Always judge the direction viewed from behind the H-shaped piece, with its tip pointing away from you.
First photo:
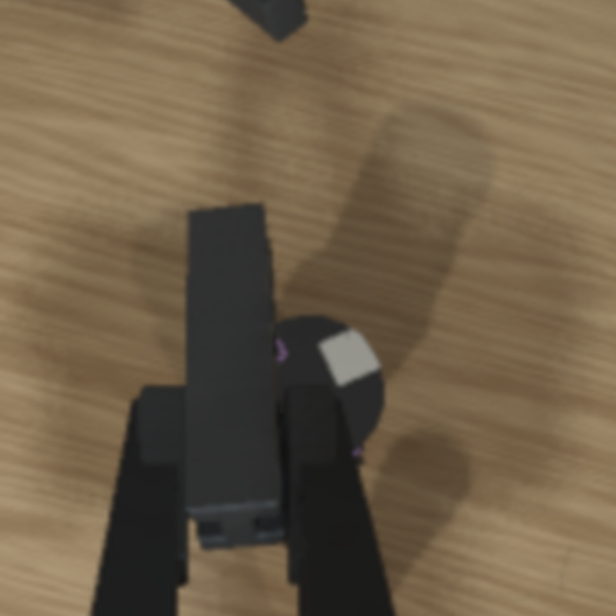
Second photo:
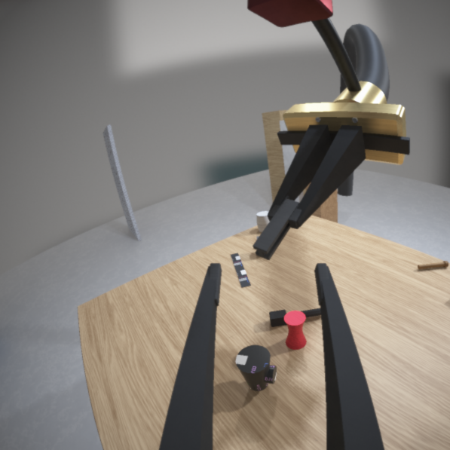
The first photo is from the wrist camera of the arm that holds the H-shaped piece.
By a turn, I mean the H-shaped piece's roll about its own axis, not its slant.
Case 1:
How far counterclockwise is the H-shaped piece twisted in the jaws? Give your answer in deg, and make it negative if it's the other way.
10

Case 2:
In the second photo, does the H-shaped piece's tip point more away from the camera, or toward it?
toward
